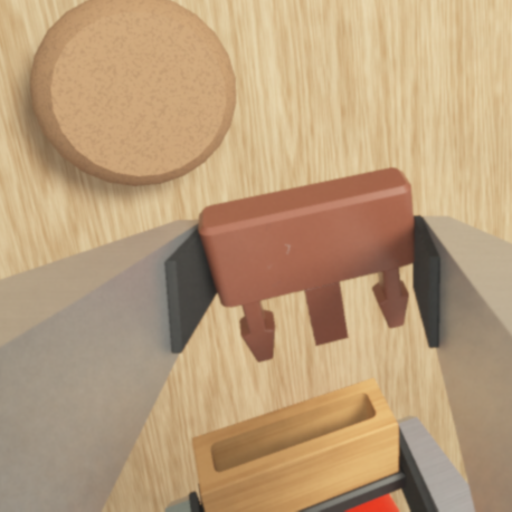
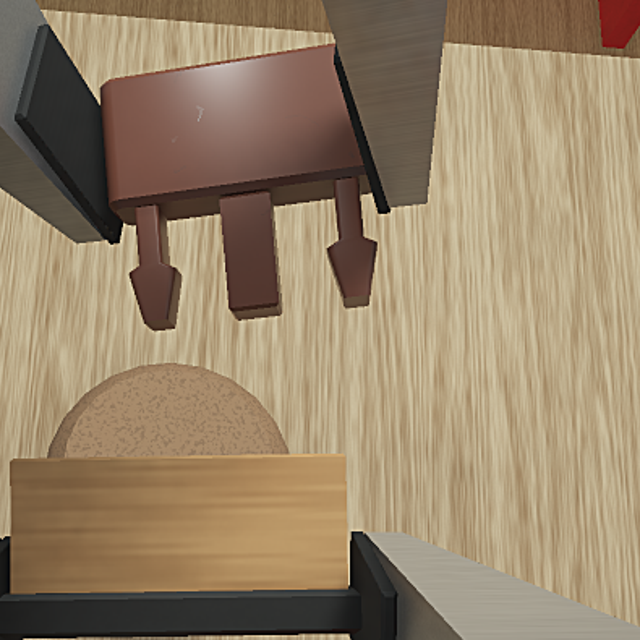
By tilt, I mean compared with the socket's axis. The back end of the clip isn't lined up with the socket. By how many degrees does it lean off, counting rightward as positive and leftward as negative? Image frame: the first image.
-4.1°
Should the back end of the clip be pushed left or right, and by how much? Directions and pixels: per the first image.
Right, 4.1°
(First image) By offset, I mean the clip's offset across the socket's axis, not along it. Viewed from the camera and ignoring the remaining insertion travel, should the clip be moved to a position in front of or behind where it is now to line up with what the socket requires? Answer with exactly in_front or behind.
in_front
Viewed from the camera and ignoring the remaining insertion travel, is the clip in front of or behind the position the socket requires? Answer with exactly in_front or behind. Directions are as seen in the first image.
behind
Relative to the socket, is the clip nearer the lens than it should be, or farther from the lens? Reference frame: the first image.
Farther
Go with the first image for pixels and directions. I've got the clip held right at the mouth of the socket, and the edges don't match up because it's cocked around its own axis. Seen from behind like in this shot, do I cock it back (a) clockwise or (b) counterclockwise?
b
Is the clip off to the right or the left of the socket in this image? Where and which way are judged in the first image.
The right
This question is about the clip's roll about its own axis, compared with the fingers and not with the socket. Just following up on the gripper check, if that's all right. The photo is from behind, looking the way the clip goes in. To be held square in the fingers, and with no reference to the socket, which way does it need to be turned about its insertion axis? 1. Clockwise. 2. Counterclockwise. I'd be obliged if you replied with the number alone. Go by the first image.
1
